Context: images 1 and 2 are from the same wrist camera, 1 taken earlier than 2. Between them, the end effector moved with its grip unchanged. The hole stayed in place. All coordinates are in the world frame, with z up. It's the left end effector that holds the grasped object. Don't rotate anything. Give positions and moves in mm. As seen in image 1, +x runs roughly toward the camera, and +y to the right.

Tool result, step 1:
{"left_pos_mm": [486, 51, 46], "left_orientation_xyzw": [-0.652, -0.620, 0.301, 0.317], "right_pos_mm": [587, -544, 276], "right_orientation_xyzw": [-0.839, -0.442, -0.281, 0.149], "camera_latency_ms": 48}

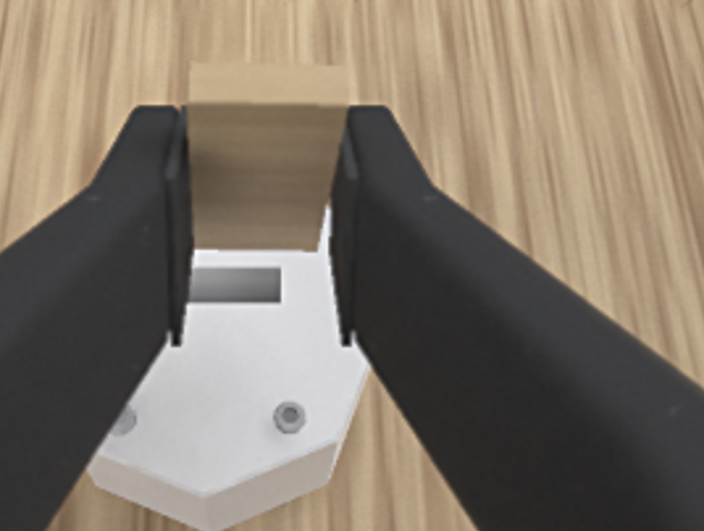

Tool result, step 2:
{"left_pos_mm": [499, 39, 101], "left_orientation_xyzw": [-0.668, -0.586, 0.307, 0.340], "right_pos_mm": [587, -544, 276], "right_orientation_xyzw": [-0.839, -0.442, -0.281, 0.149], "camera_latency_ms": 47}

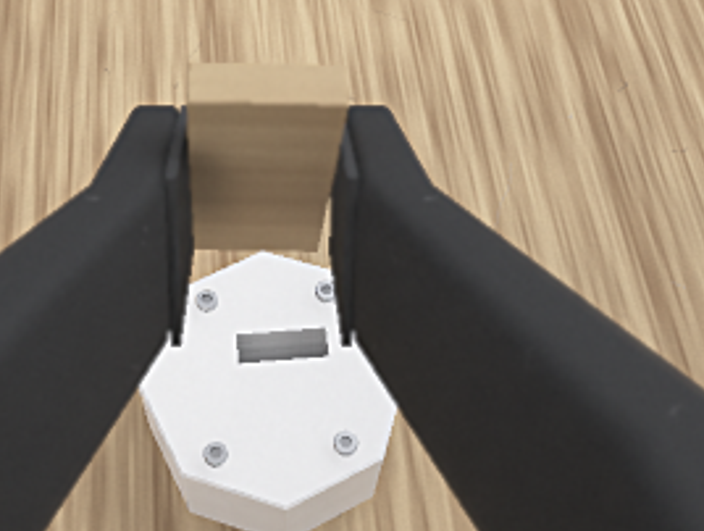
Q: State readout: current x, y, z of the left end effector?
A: [499, 39, 101]

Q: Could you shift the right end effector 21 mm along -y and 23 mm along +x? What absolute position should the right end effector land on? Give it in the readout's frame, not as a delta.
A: [610, -565, 276]

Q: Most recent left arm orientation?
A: [-0.668, -0.586, 0.307, 0.340]
